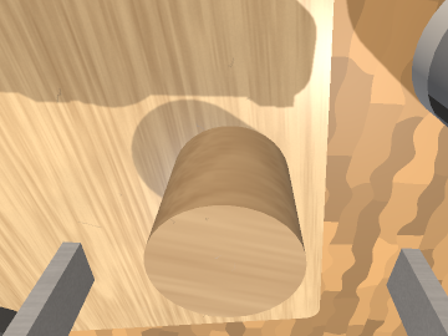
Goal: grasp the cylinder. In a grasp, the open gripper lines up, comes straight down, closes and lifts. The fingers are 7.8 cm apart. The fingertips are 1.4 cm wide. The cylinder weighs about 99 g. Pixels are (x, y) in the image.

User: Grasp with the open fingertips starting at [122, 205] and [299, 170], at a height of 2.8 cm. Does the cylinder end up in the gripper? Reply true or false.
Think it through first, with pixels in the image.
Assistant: Way in: clear.
The fingers overlap it by 3.2 cm from their tips.
Width at the pads: 5.6 cm
Once gripped, the pads press on it about 10° from head-on.
Weight: about 99 g
Center of mass: [228, 216], 1.6 cm horizontally from the middle of where it's gripped
The pads can hold that.
Answer: true
